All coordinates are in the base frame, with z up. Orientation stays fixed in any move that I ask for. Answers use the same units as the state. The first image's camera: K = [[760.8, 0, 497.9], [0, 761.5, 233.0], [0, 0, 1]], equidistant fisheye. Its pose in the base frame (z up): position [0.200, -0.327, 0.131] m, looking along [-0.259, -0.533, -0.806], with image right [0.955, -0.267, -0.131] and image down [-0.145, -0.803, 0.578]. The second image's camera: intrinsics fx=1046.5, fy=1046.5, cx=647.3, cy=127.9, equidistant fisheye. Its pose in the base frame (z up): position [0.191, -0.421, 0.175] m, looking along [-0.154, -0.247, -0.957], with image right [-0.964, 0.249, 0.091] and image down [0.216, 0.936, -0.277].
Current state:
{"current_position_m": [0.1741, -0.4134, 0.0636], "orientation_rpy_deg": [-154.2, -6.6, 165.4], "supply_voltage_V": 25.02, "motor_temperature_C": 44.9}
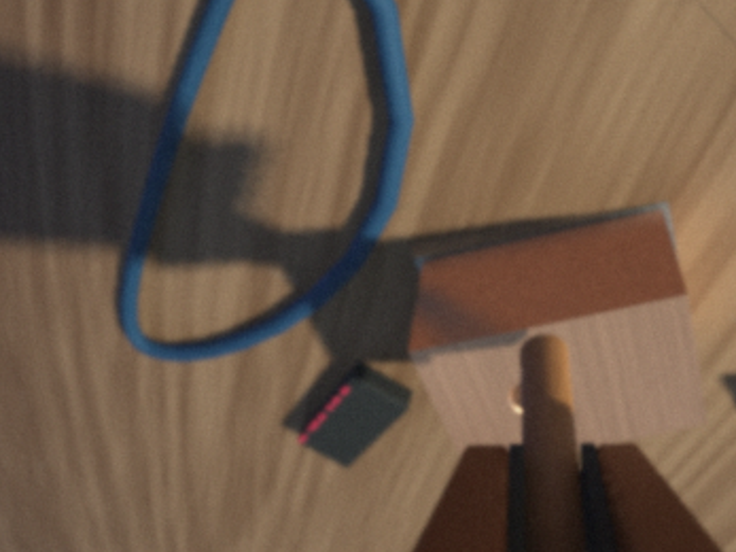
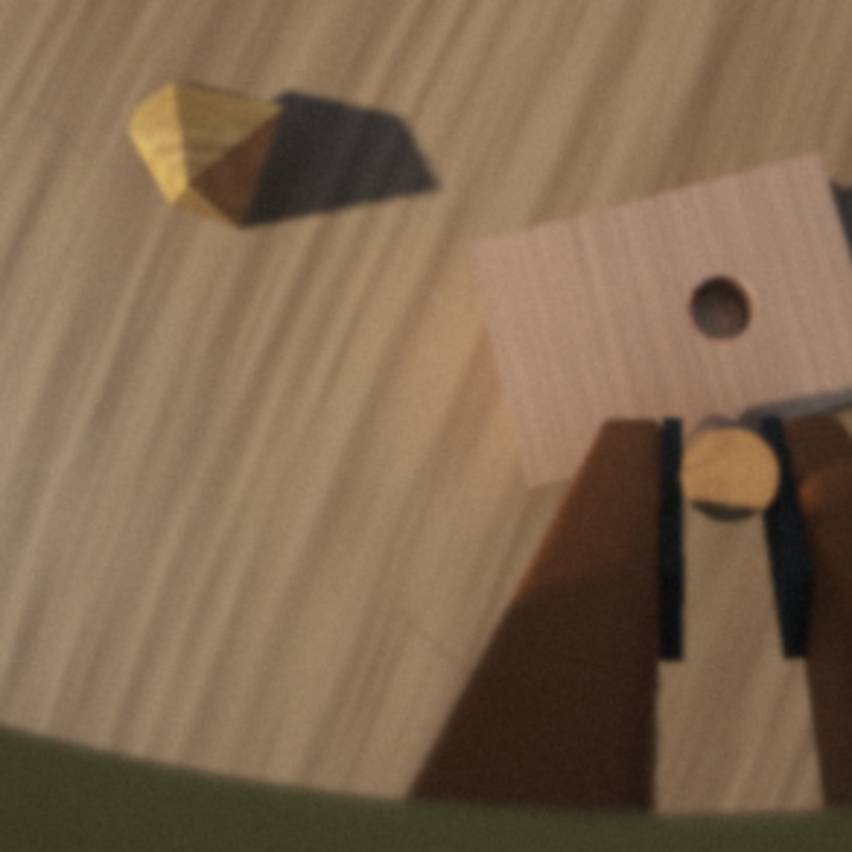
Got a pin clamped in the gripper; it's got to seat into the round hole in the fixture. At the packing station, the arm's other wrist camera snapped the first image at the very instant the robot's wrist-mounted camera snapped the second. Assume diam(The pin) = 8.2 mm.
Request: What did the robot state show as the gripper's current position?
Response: [0.1741, -0.4134, 0.0636]
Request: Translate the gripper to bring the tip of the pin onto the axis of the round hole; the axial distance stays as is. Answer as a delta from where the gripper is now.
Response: [-0.0060, -0.0177, 0.0007]
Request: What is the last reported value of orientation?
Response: [-154.2, -6.6, 165.4]
